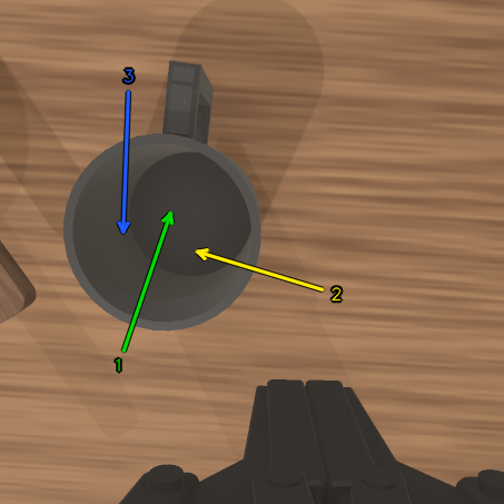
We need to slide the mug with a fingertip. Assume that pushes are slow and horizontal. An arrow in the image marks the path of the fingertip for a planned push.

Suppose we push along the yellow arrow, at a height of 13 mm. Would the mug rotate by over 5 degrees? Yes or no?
Yes
